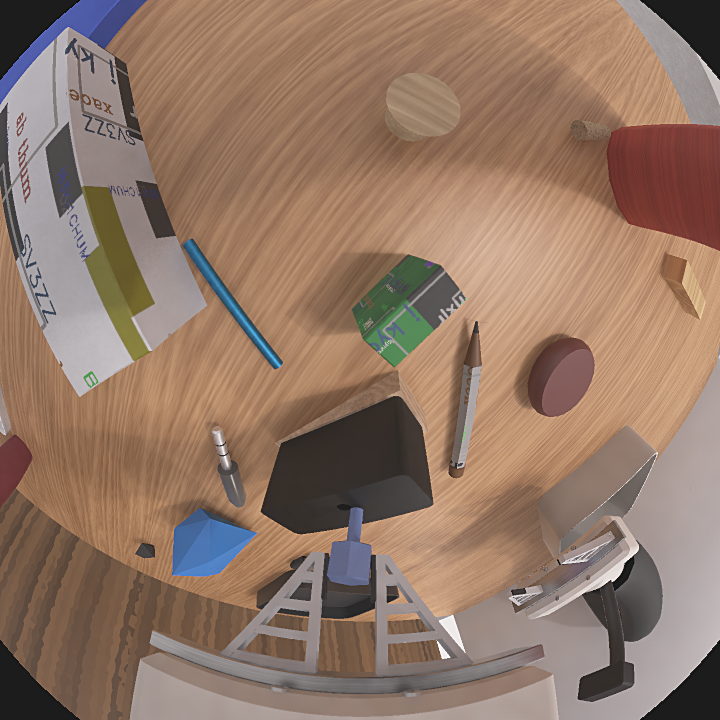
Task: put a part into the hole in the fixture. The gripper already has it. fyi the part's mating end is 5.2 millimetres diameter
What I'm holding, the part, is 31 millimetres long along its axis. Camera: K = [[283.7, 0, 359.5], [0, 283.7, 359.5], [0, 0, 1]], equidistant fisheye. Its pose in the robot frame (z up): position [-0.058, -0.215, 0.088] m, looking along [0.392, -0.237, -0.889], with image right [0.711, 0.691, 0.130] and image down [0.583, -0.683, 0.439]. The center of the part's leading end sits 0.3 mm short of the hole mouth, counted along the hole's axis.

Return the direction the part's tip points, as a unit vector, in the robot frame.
[0.08, 0.24, -0.97]
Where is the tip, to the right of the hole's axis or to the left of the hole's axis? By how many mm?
right, 5.4 mm
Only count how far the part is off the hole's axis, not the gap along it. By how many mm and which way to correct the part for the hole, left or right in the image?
5.4 mm left
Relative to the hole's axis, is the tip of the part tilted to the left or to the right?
right
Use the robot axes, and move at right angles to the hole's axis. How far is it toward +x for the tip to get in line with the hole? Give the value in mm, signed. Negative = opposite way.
-4.0
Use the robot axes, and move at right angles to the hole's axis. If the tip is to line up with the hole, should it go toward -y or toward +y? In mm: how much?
-y, 3.4 mm
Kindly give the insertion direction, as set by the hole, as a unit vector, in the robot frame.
[0.05, 0.20, -0.98]
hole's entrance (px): (343, 507)
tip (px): (357, 509)
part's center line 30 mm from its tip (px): (348, 578)
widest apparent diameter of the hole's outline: 15 px
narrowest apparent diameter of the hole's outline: 6 px
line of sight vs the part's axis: 64 degrees
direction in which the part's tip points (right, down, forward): [0.09, -0.55, 0.83]
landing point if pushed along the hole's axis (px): (357, 508)
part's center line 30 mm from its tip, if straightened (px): (352, 578)
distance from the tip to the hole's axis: 5.4 mm
